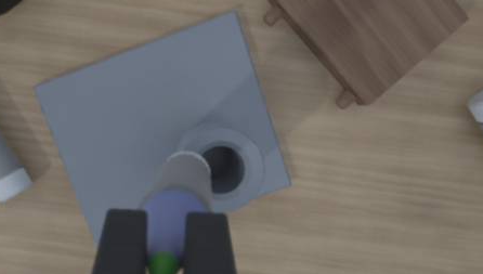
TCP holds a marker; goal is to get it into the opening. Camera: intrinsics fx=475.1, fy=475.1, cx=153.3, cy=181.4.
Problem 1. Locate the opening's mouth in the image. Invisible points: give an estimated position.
[221, 171]

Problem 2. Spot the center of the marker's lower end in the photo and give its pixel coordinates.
[185, 174]

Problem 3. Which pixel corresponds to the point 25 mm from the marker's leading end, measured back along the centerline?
[182, 189]

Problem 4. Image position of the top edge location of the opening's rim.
[221, 146]

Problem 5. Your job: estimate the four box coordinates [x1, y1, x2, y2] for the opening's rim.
[196, 146, 245, 195]

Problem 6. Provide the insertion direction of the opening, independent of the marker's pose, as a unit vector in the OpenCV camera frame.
[0.04, -0.17, 0.98]

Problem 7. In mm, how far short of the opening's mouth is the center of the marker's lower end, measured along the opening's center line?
Can't tell exactly from nearly end-on: about 2 to 20 mm. A look from the side would settle it.

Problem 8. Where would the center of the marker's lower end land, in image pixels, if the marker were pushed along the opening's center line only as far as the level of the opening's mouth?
[185, 170]

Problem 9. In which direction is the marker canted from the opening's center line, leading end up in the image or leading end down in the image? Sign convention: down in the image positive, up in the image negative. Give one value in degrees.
0

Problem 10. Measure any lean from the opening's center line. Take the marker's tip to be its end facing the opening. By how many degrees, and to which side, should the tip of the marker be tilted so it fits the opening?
4° to the left

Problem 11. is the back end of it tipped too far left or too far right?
left
